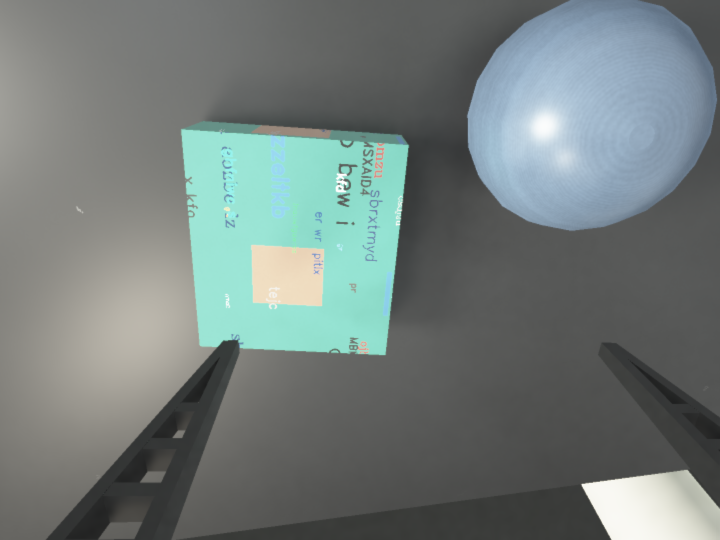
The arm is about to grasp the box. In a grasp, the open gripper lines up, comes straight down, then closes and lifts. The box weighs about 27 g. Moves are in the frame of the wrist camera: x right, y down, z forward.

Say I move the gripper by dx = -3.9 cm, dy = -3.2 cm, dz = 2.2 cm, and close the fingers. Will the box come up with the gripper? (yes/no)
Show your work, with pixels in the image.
Open fingertips: [142, 241] and [454, 245]
Their height above the table: 1.3 cm
Way in: clear.
The fingers overlap it by 0.9 cm from their tips.
Width at the pads: 6.6 cm
Once gripped, the pads press on it head-on.
Weight: about 27 g
Center of mass: [298, 243], 0.1 cm horizontally from the middle of where it's gripped
The pads can hold that.
Answer: yes

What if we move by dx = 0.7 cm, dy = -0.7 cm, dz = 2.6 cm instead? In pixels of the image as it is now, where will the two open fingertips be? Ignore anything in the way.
[278, 315] and [581, 317]

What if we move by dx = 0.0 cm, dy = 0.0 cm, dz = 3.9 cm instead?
[266, 329] and [546, 331]

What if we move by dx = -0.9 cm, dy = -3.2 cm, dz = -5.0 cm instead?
[123, 219] and [690, 226]
